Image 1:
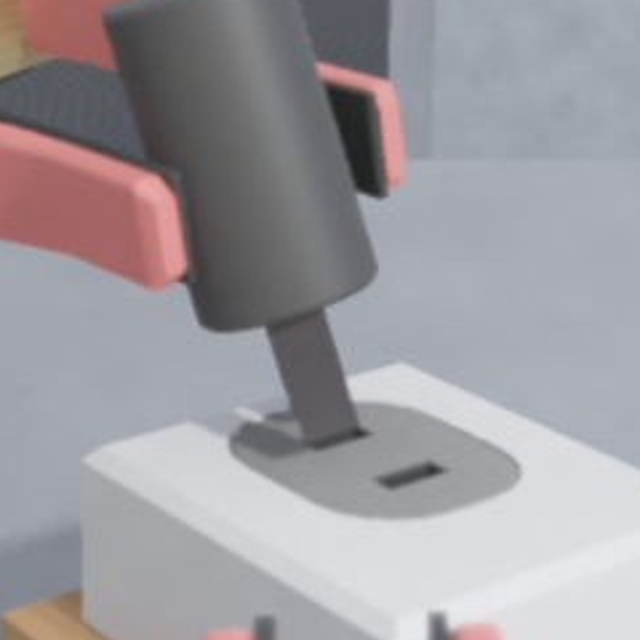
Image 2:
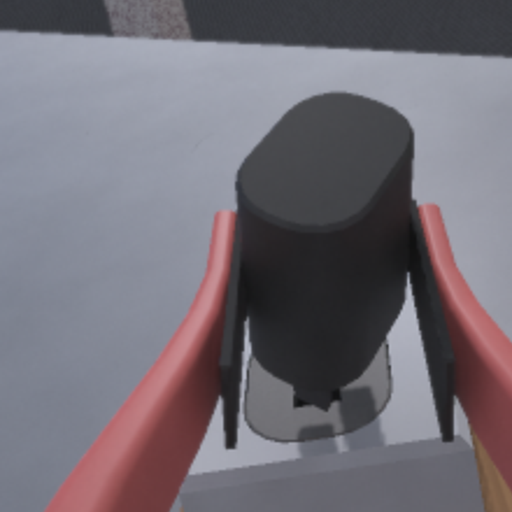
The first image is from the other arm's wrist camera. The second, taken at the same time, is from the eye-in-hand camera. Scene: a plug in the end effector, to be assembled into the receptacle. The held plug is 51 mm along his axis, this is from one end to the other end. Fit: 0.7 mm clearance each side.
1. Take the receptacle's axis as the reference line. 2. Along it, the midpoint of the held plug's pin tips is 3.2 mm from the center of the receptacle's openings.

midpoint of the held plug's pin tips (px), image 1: (326, 422)
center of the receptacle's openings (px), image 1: (372, 456)
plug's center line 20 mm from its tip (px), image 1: (273, 253)
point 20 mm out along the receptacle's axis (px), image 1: (377, 285)
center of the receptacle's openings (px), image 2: (317, 372)
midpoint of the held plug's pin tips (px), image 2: (330, 373)
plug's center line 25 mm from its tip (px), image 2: (329, 275)
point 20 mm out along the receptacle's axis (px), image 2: (295, 277)
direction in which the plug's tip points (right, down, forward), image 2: [0.03, 0.82, 0.57]
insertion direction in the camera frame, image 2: [0.20, 0.93, 0.30]
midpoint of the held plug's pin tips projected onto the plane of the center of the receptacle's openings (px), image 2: (333, 388)
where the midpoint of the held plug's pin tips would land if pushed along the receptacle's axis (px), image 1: (325, 448)

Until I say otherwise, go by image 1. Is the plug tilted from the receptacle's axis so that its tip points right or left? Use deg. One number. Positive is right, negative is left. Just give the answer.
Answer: 18

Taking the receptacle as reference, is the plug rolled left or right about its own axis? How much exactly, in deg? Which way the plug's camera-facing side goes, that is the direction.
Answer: 31 degrees left

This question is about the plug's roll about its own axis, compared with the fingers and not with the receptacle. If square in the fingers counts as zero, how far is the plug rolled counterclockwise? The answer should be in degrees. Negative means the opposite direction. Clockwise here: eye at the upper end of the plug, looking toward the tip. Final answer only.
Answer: -31

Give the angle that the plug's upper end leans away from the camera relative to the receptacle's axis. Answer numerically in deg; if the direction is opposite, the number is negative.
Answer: 7

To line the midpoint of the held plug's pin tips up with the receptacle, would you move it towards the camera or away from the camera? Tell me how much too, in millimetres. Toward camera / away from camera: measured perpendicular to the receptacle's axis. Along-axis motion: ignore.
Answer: 1.7 mm towards
